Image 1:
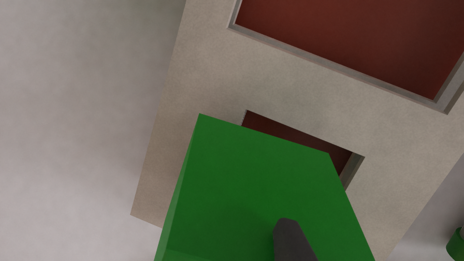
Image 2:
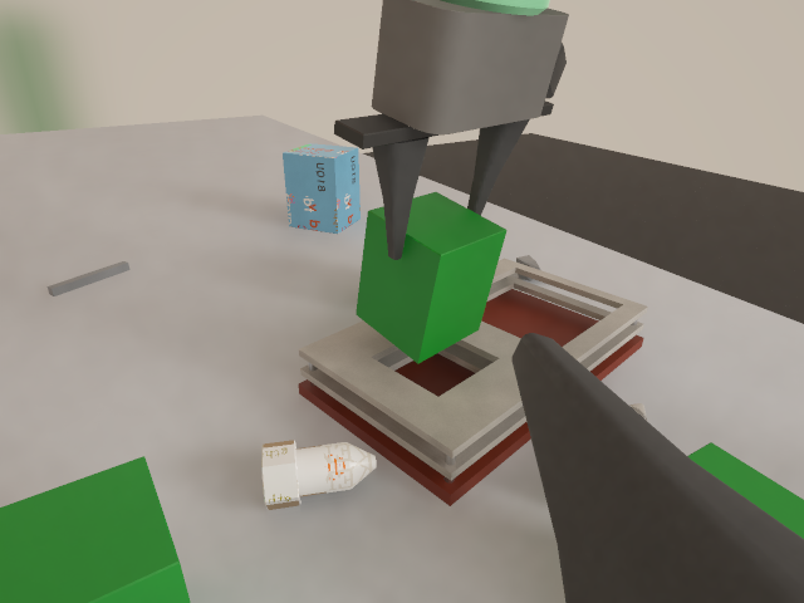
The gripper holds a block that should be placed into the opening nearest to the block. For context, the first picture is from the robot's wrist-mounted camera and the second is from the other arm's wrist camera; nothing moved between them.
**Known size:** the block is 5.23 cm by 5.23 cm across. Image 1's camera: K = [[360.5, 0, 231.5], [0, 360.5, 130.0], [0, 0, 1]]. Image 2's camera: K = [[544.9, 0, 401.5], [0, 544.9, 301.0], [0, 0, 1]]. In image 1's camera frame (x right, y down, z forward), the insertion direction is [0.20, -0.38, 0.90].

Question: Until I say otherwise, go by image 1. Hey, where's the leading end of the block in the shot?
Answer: (242, 186)
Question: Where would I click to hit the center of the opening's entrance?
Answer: (281, 182)
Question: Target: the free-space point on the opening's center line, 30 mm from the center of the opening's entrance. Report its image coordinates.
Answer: (274, 223)
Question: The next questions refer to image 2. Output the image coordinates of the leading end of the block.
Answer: (417, 323)
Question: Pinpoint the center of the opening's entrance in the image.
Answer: (435, 357)
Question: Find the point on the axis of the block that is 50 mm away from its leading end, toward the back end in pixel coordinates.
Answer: (432, 250)
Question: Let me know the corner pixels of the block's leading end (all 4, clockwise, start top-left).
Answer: (355, 315), (417, 288), (478, 330), (417, 364)
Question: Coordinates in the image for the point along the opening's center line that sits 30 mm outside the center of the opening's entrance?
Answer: (437, 312)
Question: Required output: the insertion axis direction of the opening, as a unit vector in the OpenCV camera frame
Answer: [0.00, 0.89, 0.45]
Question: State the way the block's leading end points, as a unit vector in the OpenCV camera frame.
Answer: [-0.14, 0.81, 0.57]
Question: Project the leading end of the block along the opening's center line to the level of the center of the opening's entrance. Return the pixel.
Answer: (417, 346)
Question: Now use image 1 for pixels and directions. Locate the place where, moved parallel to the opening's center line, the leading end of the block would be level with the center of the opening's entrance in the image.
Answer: (249, 167)
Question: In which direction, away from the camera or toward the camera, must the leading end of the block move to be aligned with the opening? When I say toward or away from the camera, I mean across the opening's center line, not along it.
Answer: Away
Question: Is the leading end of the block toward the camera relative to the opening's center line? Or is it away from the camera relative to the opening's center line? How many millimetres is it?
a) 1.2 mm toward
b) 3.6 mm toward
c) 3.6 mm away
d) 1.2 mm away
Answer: b
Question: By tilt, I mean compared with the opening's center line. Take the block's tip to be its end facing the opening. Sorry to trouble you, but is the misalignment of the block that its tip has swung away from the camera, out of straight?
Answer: No
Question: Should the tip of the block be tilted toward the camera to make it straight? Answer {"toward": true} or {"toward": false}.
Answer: {"toward": false}
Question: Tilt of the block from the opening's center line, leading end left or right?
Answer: Left
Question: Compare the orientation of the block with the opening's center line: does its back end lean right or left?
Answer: Right
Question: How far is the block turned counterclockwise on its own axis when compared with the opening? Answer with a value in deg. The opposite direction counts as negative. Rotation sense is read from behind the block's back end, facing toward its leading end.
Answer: 0.0
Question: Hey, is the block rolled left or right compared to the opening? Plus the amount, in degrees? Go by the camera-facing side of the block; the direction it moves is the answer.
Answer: 0.0°
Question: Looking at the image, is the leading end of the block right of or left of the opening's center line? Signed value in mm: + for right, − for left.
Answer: -15.6
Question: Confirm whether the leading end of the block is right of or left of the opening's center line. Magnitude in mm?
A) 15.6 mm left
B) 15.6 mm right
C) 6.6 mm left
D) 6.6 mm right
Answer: A
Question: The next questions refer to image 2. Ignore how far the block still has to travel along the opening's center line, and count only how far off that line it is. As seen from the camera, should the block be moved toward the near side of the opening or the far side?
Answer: near
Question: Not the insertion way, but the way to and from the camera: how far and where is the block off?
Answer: 11.6 mm too far from the camera
